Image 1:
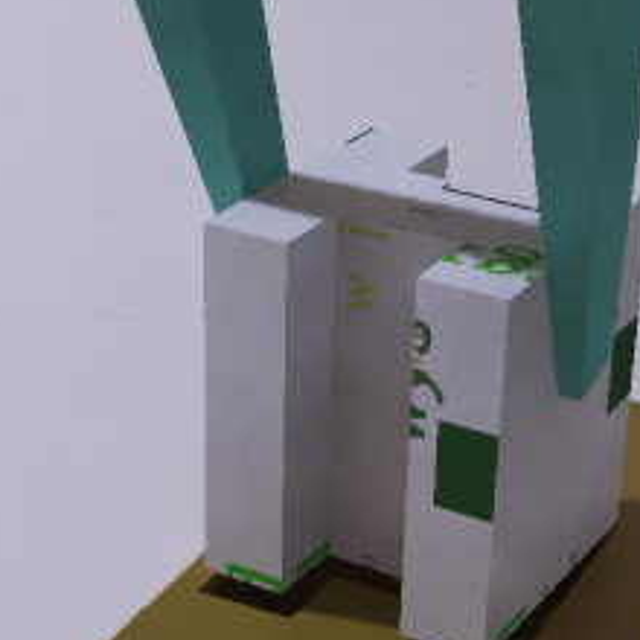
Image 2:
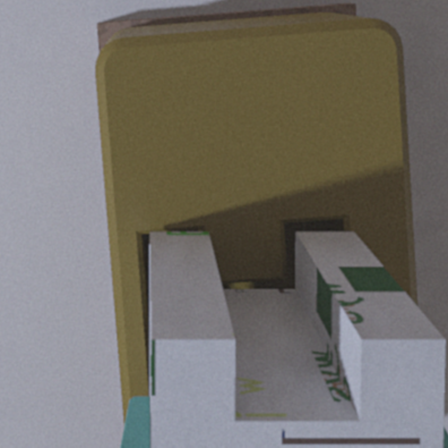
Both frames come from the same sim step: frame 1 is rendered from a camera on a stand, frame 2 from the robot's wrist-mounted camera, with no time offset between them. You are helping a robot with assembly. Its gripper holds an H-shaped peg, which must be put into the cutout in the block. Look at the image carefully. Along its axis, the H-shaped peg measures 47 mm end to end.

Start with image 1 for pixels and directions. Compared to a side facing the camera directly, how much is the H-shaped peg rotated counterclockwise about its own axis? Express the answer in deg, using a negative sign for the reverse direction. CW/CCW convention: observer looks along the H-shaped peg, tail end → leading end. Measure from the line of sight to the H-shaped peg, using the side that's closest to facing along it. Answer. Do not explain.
-27.1
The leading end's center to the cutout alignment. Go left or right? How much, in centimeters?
0.0 cm
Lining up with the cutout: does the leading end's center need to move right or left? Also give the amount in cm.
0.0 cm
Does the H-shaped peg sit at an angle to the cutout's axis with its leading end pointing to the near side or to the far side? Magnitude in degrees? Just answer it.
0.0 degrees
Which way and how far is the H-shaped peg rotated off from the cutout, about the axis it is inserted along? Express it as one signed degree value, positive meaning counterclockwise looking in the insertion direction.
-4.4°
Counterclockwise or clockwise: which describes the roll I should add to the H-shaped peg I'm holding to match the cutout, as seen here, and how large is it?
Counterclockwise, 4.4°.
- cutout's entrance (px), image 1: x=416, y=556
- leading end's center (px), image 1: x=416, y=544
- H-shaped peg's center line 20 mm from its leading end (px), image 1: x=423, y=408
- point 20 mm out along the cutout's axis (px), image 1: x=423, y=421
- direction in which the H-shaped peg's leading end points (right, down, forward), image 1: [-0.03, 0.88, 0.48]
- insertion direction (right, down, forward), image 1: [-0.03, 0.88, 0.48]
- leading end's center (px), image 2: x=251, y=331
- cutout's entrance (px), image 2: x=249, y=327
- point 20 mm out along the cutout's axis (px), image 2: x=264, y=376
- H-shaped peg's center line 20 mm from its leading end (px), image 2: x=266, y=382
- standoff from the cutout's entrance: 0.2 cm
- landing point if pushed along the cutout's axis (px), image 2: x=249, y=327
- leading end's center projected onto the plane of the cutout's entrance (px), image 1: x=415, y=556
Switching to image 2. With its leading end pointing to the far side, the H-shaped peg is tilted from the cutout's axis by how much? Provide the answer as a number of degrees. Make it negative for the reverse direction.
0.0
